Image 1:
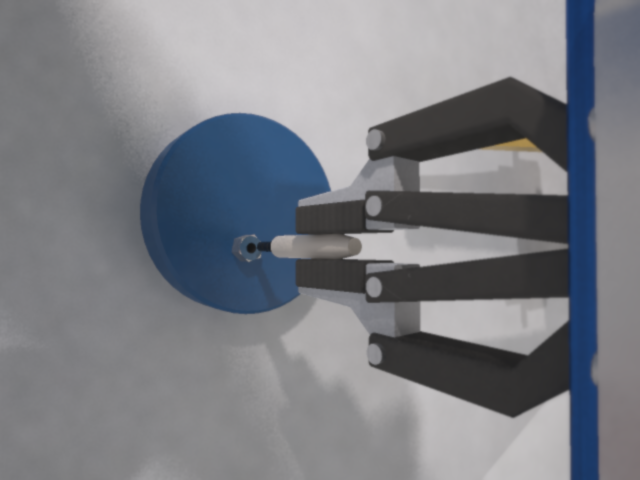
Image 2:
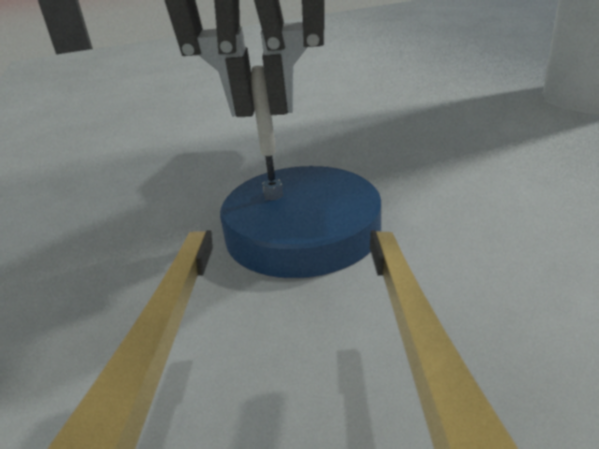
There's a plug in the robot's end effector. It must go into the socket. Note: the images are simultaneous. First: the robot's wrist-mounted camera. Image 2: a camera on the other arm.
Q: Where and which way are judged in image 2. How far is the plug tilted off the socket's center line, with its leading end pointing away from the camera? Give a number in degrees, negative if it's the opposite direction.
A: 0.0
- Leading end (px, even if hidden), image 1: (260, 246)
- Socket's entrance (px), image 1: (251, 248)
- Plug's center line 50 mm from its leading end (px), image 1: (349, 246)
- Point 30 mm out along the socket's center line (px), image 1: (295, 248)
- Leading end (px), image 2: (271, 180)
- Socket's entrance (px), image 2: (272, 183)
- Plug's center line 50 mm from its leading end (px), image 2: (258, 72)
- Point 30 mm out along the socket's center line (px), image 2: (264, 123)
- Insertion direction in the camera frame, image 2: [0.08, 0.84, 0.53]
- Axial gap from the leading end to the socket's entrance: 3 mm
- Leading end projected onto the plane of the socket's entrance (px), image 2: (272, 185)
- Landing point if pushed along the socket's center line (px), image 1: (256, 246)
